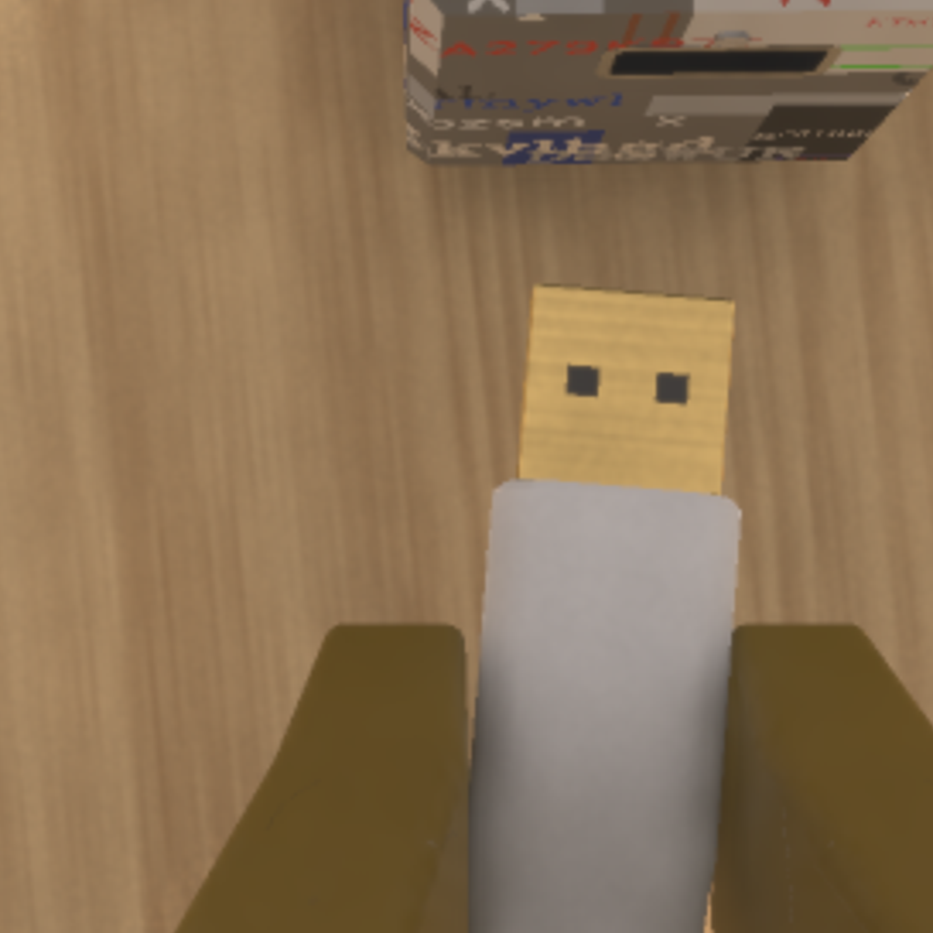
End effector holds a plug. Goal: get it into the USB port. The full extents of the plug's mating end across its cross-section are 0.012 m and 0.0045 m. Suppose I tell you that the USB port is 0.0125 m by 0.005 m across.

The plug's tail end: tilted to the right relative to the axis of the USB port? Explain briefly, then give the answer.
Tip at (631, 297)
30 mm back along its center line: (592, 797)
If it were straight, that would be at (643, 798)
The difference has a component of 49.4 px to the left
At about 16.92 px/mm, that's 49.4 / 16.92 = 2.9 mm
Its tail end leans asin(2.9 / 30) = 6° that way, so its tip points to the right
=> no

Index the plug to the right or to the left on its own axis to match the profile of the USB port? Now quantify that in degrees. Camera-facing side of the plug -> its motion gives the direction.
1° right

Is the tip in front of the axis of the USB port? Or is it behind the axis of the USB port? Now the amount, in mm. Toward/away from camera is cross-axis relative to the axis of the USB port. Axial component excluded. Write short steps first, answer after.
Tip at (631, 297), USB port at (717, 61)
Gap along the axis ≈ 13.6 mm
Pushed straight in, it lands at (626, 74)
Its miss has a component of 8.9 px away from the viewer
Scale that way ≈ 4.5 px/mm
Offset = 8.9 / 4.5 = 2.0 mm
=> 2.0 mm behind

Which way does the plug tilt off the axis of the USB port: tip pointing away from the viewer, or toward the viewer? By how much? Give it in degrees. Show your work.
If it were straight, the plug would be seen about 80° from end-on
It's seen about 78° from end-on
Its tail end leans 80 - 78 = 2° toward the viewer, so its tip points away from the viewer
=> 2° away
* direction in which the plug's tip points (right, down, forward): [0.08, -0.99, 0.09]
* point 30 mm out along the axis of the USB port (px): (730, 567)
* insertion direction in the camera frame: [-0.02, -1.00, 0.04]
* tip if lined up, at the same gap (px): (723, 288)
